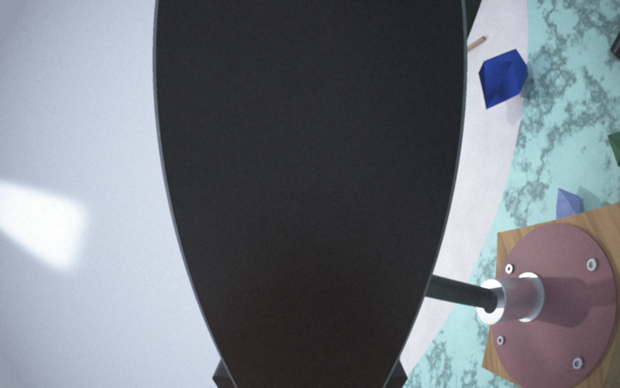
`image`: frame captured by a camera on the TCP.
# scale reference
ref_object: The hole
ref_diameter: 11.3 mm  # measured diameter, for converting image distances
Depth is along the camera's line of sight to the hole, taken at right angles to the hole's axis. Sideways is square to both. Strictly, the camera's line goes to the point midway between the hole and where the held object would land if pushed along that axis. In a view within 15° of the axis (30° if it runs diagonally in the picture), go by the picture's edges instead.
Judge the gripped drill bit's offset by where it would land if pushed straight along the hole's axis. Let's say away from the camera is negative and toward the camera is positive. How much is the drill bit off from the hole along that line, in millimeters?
-2 mm

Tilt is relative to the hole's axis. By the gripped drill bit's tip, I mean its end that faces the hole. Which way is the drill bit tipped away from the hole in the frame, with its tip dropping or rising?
dropping

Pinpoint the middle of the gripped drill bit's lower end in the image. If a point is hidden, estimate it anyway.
(486, 298)

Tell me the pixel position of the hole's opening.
(489, 302)

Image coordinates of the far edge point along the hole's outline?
(482, 302)

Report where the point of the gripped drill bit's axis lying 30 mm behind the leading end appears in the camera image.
(440, 288)

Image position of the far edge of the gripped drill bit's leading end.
(480, 298)

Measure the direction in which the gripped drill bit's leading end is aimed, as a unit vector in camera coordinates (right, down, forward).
[0.95, 0.32, -0.02]

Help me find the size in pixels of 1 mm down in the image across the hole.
2.0

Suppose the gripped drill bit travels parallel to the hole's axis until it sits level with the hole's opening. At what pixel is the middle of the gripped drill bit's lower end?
(487, 298)
